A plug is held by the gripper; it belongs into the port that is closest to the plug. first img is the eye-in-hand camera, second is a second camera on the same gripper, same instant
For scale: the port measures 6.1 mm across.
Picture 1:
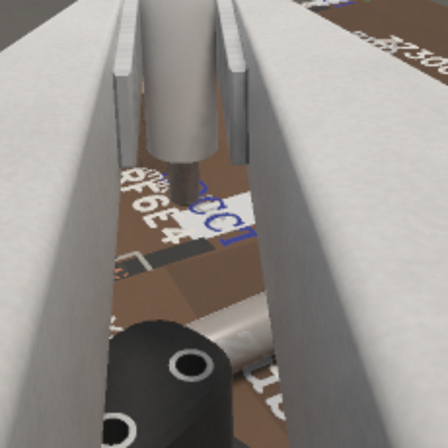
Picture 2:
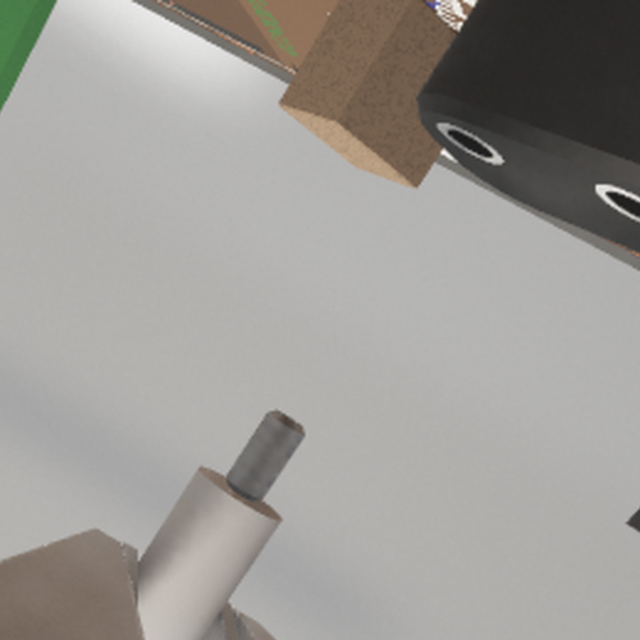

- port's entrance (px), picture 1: x=191, y=365
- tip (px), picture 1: x=184, y=200
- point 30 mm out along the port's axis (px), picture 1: x=185, y=229
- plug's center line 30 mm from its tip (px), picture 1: x=178, y=43
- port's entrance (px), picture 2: x=470, y=143
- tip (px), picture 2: x=290, y=418
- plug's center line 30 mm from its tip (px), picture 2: x=160, y=614
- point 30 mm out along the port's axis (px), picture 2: x=317, y=375
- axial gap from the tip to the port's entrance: 36.0 mm
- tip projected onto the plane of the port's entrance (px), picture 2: x=470, y=143
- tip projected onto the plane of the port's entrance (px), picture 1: x=190, y=365
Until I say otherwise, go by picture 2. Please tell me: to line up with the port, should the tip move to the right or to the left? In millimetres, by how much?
0.0 mm
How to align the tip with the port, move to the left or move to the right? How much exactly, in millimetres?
0.0 mm
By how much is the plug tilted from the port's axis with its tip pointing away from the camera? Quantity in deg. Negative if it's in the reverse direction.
0
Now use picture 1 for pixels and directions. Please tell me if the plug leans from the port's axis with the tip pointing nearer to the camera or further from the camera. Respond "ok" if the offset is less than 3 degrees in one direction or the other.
ok
